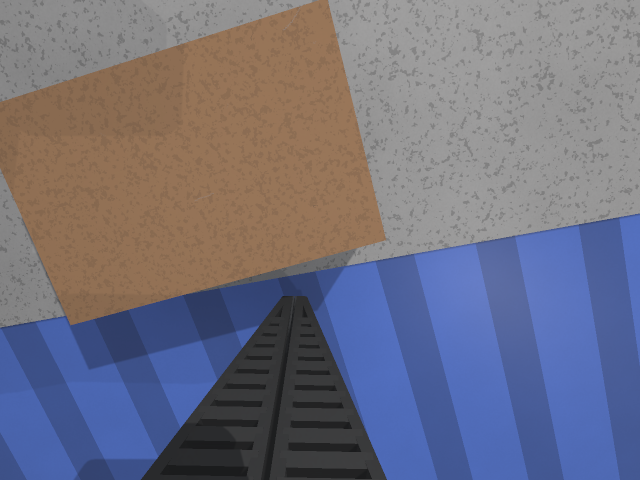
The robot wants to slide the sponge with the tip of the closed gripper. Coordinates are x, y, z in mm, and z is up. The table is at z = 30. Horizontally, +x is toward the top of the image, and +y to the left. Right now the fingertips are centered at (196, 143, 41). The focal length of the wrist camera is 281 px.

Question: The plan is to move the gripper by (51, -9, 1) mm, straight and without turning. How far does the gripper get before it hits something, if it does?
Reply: About 16 mm

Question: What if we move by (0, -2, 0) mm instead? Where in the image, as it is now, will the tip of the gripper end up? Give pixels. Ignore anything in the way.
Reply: (299, 311)

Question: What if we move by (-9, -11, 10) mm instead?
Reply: (323, 346)

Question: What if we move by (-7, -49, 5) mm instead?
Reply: (422, 335)

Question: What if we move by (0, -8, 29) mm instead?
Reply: (312, 352)
